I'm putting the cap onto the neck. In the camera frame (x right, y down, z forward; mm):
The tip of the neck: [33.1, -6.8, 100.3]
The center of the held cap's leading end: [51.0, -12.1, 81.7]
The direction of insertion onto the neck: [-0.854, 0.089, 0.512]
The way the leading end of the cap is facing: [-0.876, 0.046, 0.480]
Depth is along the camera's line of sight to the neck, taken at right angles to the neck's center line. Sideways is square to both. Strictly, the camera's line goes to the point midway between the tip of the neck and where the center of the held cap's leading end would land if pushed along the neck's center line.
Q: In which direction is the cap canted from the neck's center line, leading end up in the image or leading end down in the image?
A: Up

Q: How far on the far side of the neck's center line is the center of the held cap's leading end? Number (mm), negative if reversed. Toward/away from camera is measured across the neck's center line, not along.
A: -6.4

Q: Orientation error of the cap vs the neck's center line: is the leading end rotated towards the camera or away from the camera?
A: Towards

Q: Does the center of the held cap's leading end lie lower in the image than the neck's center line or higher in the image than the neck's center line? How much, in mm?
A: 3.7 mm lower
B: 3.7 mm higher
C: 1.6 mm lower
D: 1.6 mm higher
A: B
